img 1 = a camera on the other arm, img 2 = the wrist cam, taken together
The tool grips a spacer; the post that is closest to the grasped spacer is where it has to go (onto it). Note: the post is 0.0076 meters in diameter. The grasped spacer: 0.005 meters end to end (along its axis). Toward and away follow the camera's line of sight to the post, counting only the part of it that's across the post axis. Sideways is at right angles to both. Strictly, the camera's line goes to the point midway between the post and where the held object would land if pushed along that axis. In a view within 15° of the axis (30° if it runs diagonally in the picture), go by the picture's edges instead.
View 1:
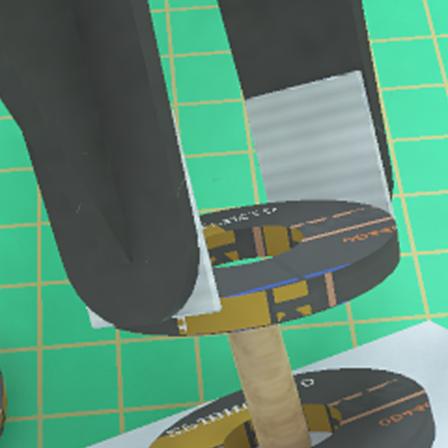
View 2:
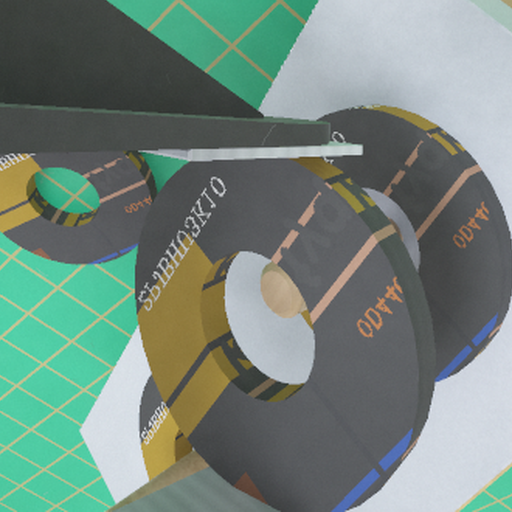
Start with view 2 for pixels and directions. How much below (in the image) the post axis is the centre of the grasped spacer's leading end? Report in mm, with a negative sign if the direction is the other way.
2.2
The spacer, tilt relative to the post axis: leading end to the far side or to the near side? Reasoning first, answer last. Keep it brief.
Leading end at (276, 311)
10 mm back along its center line: (225, 342)
If it were straight, that would be at (219, 343)
The difference has a component of 5.0 px to the near side
At about 5.31 px/mm, that's 5.0 / 5.31 = 0.9 mm
Its tail end leans asin(0.9 / 10) = 5° that way, so its leading end points to the far side
Answer: far side
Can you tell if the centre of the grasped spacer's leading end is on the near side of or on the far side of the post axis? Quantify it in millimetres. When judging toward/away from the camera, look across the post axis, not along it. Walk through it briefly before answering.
View 2: leading end at (276, 311), post at (275, 292)
View 1: leading end at (245, 277), post at (241, 290)
Let g be the gap along the axis, d the offset away from view 2's camera, and s the offset downward in view 2
s ≈ 2.2 mm
In view 2 it looks 0.8 mm out along the axis: 0.74 g + 0.67 d - 0.01 s = 0.8
In view 1 it looks 1.0 mm across the axis (right is positive): -0.99 d - 0.1 s = 1.0
Solving: g = 2.2 mm, d = -1.2 mm
Answer: near side, 1.2 mm
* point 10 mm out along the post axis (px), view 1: (222, 224)
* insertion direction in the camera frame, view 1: [0.27, 0.93, 0.24]
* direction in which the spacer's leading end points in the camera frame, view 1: [0.17, 0.95, 0.27]
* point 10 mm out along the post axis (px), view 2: (220, 320)
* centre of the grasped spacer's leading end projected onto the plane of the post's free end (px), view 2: (288, 305)
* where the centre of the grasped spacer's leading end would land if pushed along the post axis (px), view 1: (249, 292)
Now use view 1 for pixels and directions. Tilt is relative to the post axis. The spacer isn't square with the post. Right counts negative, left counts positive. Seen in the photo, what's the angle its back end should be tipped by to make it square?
5°
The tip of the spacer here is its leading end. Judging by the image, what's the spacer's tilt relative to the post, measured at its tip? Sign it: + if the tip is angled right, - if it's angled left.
-5°
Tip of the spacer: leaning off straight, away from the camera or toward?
Away
